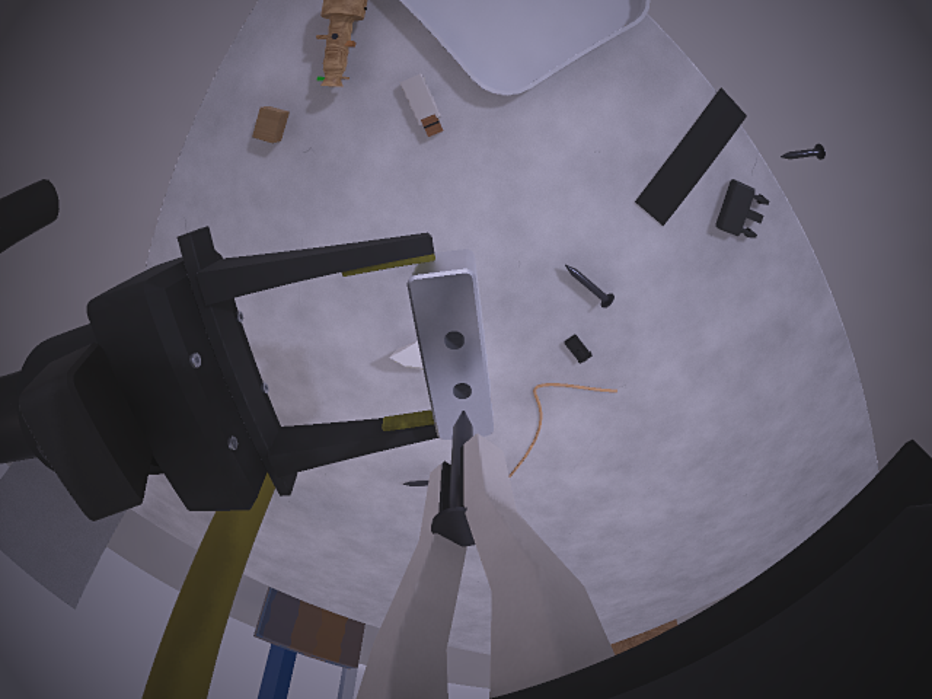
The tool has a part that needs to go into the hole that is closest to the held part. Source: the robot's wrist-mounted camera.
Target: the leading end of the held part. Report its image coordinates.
(463, 411)

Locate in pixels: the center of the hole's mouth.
(462, 391)

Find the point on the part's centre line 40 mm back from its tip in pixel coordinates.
(461, 514)

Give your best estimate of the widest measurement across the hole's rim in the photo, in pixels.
19 px

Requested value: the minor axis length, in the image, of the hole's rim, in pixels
16 px

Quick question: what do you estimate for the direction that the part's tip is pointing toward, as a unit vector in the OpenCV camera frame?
[0.01, -0.44, 0.90]

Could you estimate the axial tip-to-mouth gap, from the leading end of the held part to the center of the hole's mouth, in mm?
9.7 mm

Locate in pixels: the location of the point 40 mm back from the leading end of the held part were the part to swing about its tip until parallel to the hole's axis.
(461, 514)

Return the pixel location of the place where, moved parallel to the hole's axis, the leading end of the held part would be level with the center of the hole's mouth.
(464, 394)

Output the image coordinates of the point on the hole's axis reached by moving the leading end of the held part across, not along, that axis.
(461, 408)

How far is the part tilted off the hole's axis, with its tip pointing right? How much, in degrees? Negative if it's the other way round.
0

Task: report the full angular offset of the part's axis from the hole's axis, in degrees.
0 deg
